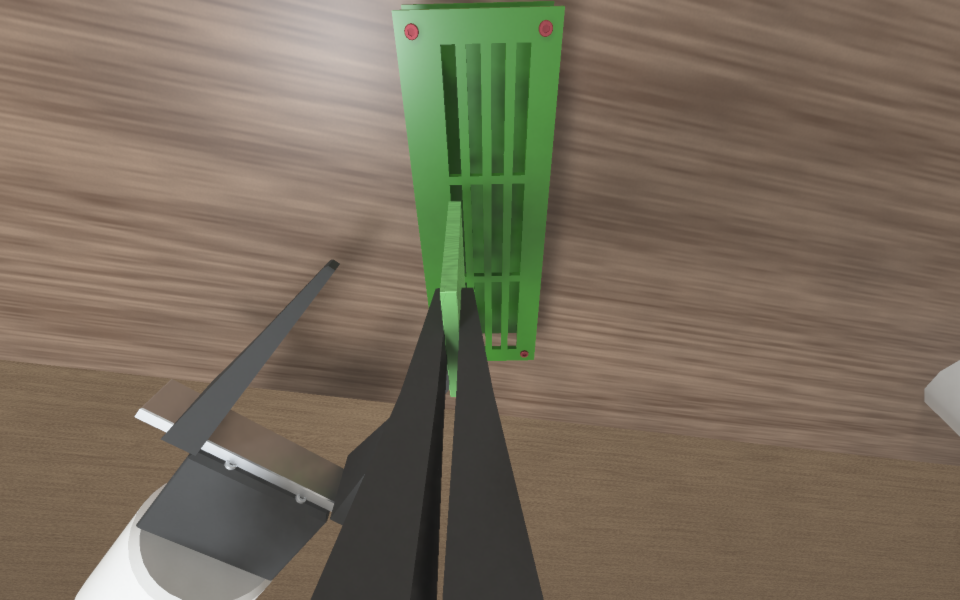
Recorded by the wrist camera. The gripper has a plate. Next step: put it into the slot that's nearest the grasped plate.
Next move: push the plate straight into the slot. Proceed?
Yes. It's lined up and straight, so push it straight in.
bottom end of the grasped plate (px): [457, 252]
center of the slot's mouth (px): [458, 234]
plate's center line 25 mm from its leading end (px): [456, 290]
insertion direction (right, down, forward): [-0.01, -0.62, 0.78]
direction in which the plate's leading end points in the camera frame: [-0.02, -0.63, 0.78]
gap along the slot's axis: 14.0 mm
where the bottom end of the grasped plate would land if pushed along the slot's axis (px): [458, 234]
